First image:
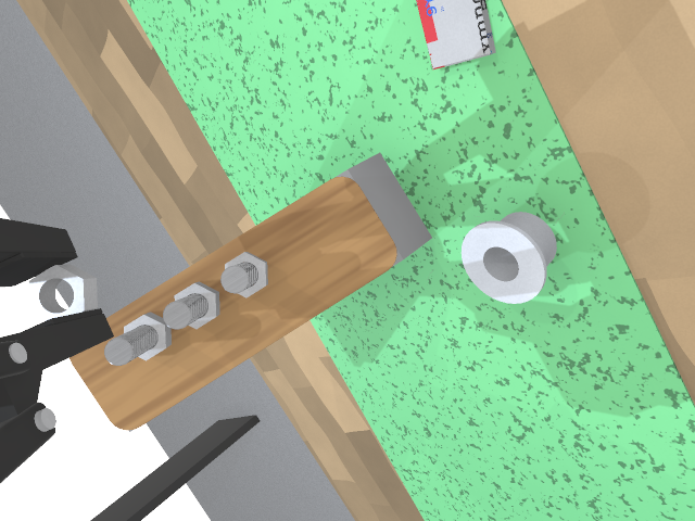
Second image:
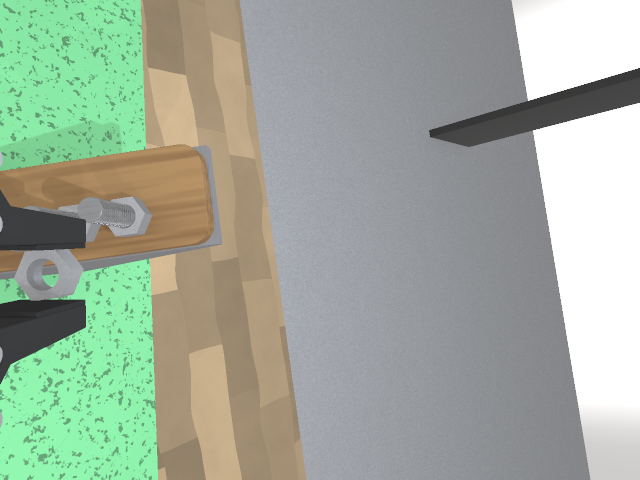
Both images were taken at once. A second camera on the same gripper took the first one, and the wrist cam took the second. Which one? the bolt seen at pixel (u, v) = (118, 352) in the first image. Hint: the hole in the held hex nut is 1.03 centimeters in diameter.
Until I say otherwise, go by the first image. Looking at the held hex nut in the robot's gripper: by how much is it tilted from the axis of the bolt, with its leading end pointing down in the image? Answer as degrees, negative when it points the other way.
2
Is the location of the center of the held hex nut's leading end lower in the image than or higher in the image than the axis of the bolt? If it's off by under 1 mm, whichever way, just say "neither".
Higher
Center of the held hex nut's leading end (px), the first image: (71, 293)
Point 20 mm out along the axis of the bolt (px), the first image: (93, 365)
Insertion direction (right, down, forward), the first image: [-0.06, -0.02, 1.00]
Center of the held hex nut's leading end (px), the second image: (57, 272)
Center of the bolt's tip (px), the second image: (89, 209)
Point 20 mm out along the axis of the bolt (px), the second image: (57, 203)
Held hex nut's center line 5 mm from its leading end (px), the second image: (48, 273)
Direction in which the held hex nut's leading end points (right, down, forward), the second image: [0.00, 0.00, 1.00]
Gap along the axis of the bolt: 16.5 mm
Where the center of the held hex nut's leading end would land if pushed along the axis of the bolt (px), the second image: (83, 271)
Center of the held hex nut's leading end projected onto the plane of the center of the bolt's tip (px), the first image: (94, 289)
